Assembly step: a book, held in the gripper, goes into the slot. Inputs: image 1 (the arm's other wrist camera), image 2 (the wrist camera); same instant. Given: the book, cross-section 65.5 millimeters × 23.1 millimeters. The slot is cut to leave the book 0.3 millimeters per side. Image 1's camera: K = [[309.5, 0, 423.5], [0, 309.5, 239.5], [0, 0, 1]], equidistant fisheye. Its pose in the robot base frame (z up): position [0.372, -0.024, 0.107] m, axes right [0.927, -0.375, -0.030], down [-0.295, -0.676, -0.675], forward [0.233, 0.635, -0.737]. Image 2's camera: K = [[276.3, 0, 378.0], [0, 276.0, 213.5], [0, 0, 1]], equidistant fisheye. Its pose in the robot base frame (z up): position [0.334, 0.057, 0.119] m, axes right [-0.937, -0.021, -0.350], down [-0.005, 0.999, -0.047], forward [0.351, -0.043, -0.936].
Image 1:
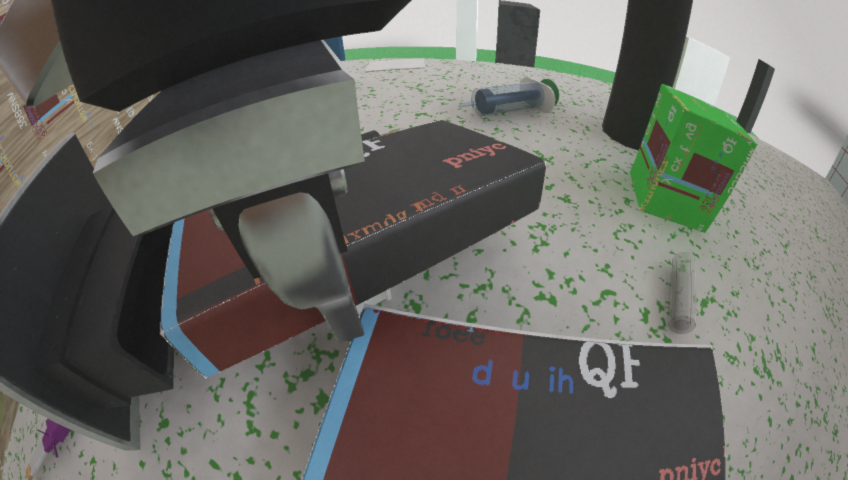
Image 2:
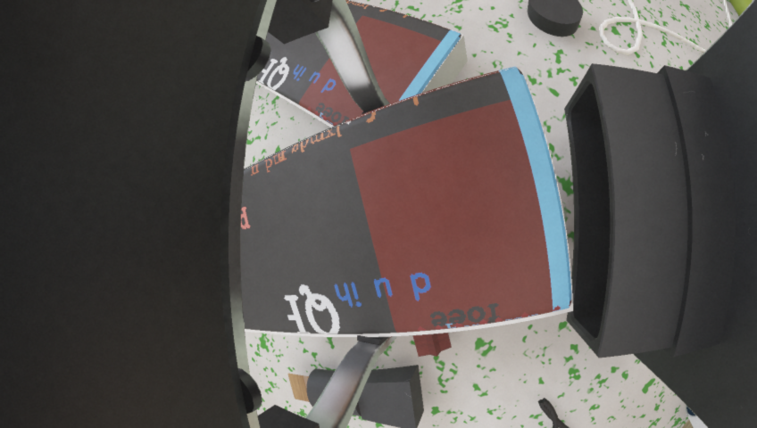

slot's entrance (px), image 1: x=157, y=276

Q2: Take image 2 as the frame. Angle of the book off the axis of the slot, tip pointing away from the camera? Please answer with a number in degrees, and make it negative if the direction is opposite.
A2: -2.3

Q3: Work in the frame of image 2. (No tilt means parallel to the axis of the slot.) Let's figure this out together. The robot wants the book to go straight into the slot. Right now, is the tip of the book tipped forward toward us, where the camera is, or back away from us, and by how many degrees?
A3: Forward toward us, 2.3 degrees.
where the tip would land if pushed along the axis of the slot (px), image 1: x=157, y=293

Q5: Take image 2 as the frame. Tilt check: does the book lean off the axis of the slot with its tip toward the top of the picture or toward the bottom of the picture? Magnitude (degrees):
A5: up, 12.9 degrees

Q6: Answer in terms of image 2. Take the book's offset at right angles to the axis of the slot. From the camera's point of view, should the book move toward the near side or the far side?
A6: Toward the near side.

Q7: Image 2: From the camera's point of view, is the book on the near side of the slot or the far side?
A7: The far side.
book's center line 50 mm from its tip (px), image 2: x=386, y=224
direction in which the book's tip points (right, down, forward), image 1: [-0.82, 0.39, -0.41]
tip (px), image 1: x=182, y=284

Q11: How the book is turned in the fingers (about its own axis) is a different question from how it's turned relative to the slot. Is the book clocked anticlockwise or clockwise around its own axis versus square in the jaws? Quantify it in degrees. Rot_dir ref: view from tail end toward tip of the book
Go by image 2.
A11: clockwise, 9.0 degrees
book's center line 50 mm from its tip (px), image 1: x=311, y=225
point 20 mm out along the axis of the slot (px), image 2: x=524, y=209
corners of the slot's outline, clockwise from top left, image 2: x=589, y=78, x=595, y=342, x=569, y=315, x=567, y=112
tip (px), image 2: x=549, y=187
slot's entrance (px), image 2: x=590, y=209
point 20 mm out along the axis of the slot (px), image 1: x=199, y=260
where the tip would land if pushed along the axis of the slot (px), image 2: x=586, y=187

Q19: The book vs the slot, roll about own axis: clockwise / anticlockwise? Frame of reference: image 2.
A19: clockwise

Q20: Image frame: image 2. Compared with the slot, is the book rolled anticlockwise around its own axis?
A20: no
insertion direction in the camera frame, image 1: [-0.93, 0.29, -0.23]

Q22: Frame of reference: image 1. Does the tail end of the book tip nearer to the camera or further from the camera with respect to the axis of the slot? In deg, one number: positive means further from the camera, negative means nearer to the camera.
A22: 11.9

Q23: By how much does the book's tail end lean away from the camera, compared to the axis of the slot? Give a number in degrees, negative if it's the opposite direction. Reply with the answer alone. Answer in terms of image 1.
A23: 11.9
